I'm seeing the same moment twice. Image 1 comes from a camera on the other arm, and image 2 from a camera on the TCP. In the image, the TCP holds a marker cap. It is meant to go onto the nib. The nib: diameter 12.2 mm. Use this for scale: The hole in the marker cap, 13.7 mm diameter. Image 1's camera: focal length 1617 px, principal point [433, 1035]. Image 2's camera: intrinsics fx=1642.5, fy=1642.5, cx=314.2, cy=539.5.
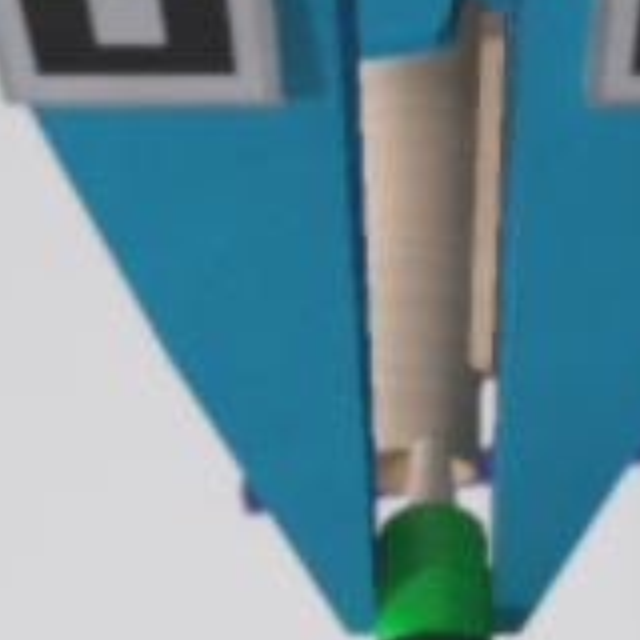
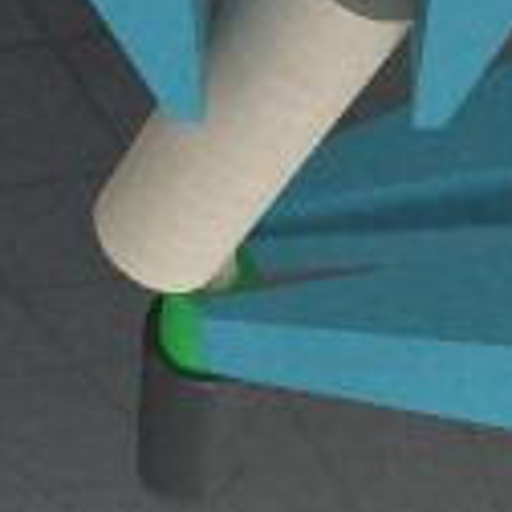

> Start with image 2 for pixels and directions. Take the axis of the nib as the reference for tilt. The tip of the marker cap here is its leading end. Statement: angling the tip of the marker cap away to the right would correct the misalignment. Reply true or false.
true
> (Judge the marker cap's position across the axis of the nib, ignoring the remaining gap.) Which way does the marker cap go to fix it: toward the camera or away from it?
Away from the camera, 4.3 mm.
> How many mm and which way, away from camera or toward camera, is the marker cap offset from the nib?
4.3 mm toward the camera.
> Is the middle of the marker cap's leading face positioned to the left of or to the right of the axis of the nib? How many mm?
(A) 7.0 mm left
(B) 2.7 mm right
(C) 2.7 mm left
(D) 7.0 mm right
A
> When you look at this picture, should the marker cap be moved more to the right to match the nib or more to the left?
right
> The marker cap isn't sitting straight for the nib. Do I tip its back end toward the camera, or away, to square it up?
Toward
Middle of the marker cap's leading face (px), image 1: [407, 471]
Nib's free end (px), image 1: [431, 448]
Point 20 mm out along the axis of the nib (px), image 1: [429, 295]
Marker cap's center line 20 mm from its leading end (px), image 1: [413, 284]
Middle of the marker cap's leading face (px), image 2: [157, 234]
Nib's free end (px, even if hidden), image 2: [218, 225]
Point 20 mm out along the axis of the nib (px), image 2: [231, 128]
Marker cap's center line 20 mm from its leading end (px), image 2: [231, 131]
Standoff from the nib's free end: 3.4 mm
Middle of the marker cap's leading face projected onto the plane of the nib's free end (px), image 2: [156, 249]
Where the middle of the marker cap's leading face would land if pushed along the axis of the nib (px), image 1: [407, 497]
